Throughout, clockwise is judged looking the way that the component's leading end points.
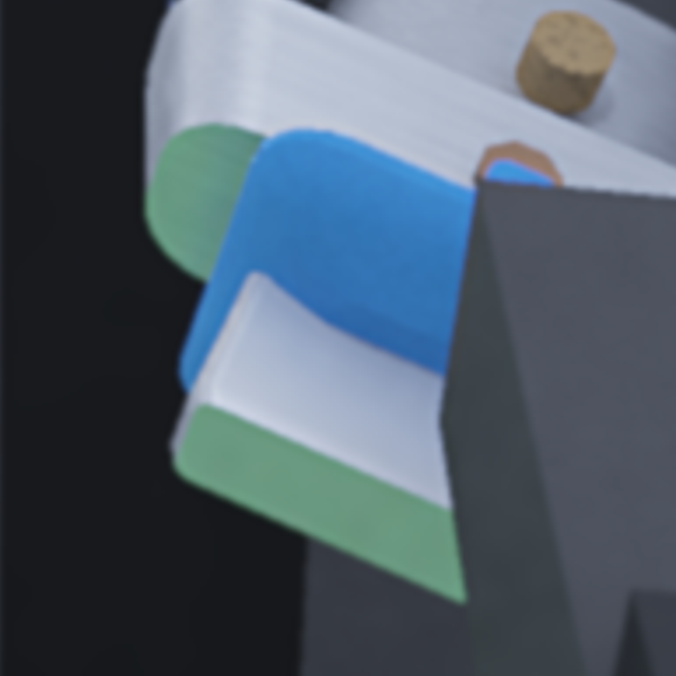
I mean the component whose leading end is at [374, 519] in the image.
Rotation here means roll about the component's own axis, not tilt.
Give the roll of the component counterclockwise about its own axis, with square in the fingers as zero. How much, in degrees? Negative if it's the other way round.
14
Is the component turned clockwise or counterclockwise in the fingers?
Counterclockwise
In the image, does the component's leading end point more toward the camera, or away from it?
Toward
